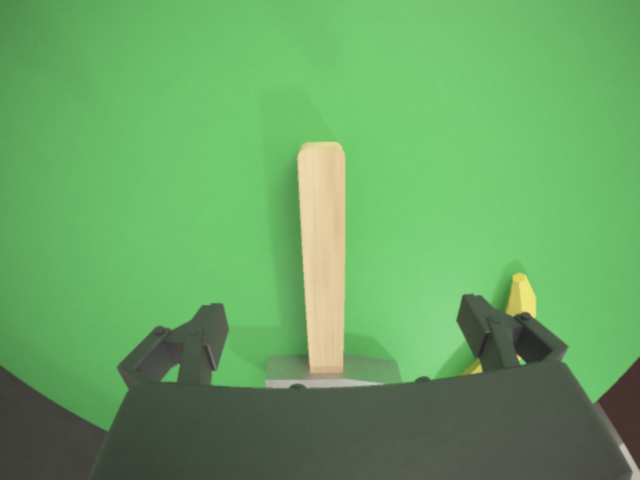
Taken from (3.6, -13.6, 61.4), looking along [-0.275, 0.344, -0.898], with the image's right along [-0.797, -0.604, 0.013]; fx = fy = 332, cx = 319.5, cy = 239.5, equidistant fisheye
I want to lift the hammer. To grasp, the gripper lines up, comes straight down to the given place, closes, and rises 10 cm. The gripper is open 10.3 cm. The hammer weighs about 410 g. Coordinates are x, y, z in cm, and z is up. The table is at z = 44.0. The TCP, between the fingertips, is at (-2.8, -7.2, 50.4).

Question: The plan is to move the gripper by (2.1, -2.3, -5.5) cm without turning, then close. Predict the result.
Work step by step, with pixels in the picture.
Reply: Open fingertips: (237, 205) and (426, 200)
Their height above the table: 0.8 cm
Way in: clear.
The fingers overlap it by 1.0 cm from their tips.
Width at the pads: 2.2 cm
Once gripped, the pads press on it head-on.
Weight: about 410 g
Center of mass: (322, 370), 12.4 cm horizontally from the middle of where it's gripped
That's more twist than the pads can resist.
Answer: It swings in the fingers, since they grip too far from its center of mass.

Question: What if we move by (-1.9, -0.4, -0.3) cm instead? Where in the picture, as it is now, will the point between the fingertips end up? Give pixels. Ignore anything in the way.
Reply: (383, 323)

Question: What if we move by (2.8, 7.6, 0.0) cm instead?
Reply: (209, 377)

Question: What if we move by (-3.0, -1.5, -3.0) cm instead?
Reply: (403, 286)

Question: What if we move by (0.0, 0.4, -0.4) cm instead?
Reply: (338, 315)

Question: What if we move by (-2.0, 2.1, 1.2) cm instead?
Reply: (351, 379)

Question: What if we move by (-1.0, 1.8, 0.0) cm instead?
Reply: (337, 349)

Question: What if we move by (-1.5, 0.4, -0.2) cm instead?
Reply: (366, 332)

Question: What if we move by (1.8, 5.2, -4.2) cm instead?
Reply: (259, 310)
